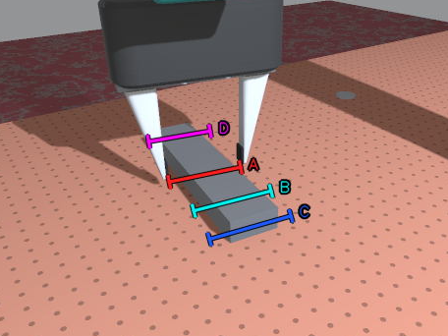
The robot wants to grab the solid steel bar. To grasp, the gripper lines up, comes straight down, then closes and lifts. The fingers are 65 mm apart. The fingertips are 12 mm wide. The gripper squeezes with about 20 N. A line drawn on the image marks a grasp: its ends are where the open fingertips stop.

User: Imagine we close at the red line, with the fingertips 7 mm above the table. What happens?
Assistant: It's held firmly, and lifts cleanly.
